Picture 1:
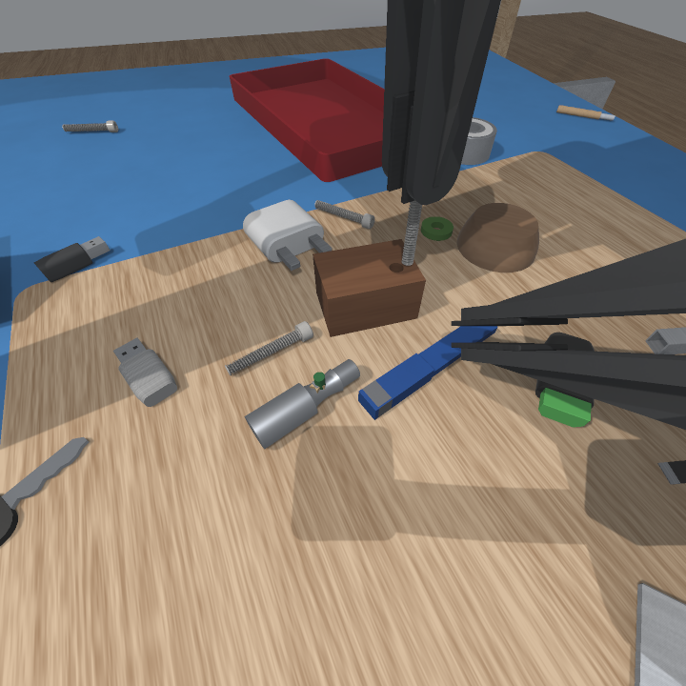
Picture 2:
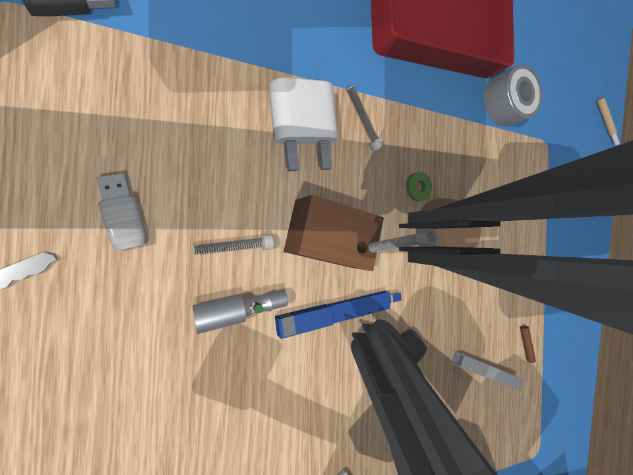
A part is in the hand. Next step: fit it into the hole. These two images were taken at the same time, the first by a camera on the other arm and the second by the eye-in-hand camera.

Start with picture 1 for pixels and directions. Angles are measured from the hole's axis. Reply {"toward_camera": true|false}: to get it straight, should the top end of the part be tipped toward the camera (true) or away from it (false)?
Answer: {"toward_camera": true}
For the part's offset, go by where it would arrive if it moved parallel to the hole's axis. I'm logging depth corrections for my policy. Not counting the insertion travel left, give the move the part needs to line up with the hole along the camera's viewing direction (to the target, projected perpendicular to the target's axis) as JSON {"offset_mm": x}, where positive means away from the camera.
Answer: {"offset_mm": -3.9}
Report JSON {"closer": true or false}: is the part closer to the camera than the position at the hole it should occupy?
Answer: {"closer": false}
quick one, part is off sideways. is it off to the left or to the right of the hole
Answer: to the right
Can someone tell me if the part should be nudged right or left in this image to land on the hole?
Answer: It should be nudged left.
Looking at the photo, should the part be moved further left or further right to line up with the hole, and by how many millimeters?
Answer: Further left, 5.1 mm
